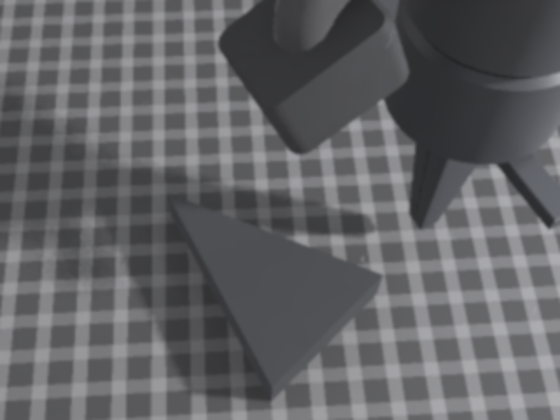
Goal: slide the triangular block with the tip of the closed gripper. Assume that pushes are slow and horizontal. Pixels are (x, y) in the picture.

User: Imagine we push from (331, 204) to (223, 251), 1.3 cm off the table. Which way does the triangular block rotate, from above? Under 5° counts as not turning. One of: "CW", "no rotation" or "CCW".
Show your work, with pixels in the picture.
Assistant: In the picture, it goes mostly left.
The center of mass is at (271, 290).
The push's line passes above the center of mass.
Pushing left, above the center of mass, turns it counterclockwise.
Answer: CCW
